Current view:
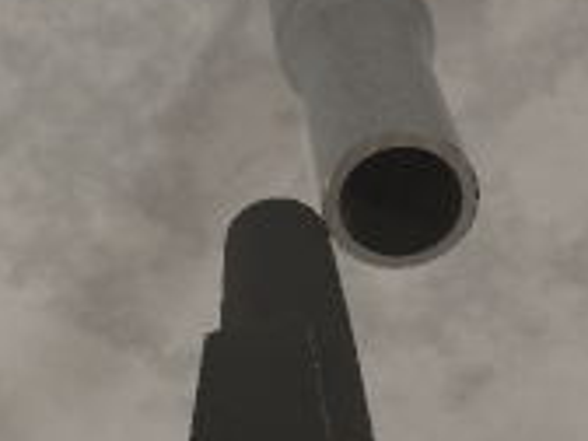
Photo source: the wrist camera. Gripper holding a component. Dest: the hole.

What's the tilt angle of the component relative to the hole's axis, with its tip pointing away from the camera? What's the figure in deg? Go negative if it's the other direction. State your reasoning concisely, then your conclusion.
If it were straight, the component would be seen about 31° from end-on
It's seen about 31° from end-on
Its rear end leans 31 - 31 = 0°
Final answer: 0
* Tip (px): (277, 243)
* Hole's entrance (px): (401, 202)
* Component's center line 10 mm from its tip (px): (281, 291)
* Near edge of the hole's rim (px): (392, 147)
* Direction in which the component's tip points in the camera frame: [0.05, -0.61, 0.79]
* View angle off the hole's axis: 30°
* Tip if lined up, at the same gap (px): (404, 216)
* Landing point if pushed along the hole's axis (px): (276, 229)
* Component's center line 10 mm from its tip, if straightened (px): (281, 291)
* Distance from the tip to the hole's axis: 14.9 mm
